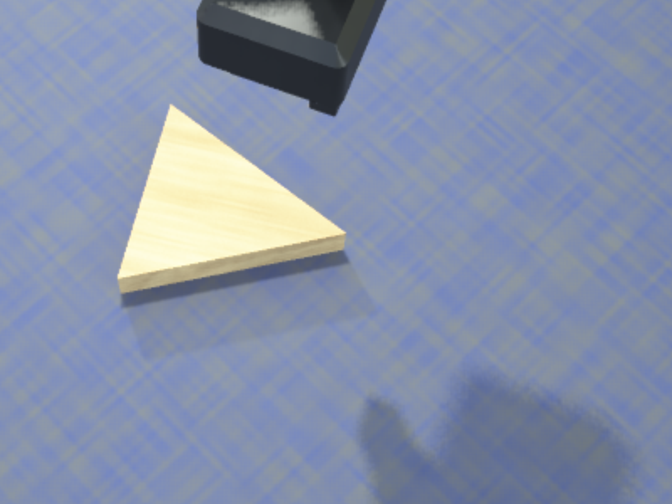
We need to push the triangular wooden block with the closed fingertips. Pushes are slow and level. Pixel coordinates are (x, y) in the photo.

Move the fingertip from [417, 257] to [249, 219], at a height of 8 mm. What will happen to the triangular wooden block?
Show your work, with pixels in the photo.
In the photo, it goes mostly left.
The center of mass is at [211, 212].
The push's line passes through the center of mass.
Pushing left, through the center of mass, slides it with almost no turn.
Answer: It slides along with almost no turn.
